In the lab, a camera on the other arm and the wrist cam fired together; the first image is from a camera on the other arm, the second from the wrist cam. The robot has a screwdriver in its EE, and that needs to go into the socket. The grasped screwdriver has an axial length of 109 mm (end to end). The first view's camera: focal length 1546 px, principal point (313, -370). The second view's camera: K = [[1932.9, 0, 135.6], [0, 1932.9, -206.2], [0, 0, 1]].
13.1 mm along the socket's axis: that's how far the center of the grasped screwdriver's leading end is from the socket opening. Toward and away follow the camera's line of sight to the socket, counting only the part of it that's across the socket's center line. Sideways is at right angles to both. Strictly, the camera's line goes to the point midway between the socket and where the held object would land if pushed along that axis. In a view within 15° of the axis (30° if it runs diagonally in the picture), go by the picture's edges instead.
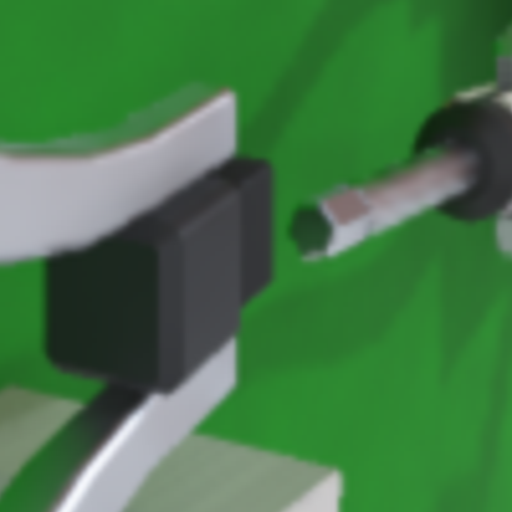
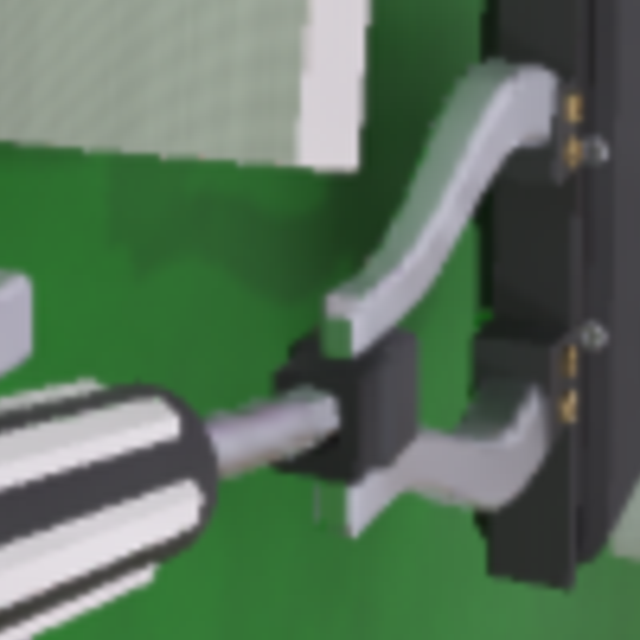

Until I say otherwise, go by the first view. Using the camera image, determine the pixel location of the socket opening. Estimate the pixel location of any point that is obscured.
(223, 213)

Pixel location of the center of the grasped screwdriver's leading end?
(311, 230)

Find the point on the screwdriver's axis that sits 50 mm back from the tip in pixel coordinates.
(455, 166)

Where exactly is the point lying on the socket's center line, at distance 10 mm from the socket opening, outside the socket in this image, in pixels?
(264, 182)

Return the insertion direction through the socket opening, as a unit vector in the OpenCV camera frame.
[-0.41, 0.00, -0.91]

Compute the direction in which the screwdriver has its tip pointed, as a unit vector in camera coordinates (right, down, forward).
[-0.40, -0.17, -0.90]

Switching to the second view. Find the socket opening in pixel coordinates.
(314, 427)

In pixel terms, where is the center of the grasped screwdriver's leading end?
(314, 414)

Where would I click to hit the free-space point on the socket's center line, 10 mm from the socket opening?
(288, 450)

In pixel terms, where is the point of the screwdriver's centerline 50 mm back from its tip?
(156, 466)

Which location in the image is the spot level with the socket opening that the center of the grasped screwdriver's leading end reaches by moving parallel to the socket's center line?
(348, 386)

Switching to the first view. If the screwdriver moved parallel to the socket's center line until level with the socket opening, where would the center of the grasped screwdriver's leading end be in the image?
(259, 275)

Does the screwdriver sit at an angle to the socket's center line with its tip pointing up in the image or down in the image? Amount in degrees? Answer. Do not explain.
up, 7 degrees

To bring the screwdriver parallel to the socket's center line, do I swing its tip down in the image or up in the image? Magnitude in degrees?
down, 7 degrees

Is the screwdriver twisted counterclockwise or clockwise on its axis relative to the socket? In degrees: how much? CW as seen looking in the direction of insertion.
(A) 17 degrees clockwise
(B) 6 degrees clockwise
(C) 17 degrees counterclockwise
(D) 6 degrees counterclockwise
C

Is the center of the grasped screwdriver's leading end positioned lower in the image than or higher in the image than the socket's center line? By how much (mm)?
lower, 7.2 mm

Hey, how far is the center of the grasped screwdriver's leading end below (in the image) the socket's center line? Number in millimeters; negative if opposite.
7.2
